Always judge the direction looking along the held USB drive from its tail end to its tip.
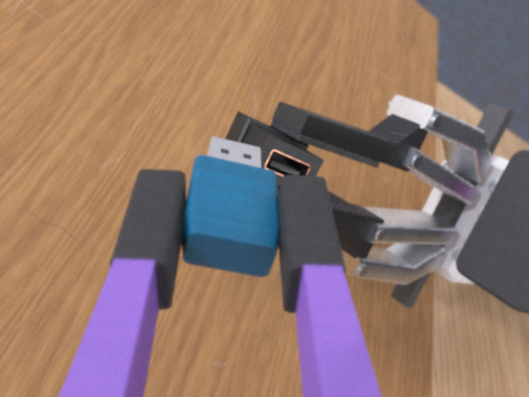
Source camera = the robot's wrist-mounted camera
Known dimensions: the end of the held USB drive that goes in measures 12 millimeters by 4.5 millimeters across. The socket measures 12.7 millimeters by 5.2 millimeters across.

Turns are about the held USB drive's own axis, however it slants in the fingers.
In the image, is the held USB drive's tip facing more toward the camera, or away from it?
away

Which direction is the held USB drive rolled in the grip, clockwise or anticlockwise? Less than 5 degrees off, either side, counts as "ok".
clockwise

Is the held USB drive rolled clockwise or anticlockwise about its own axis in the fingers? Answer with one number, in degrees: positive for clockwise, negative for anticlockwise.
12
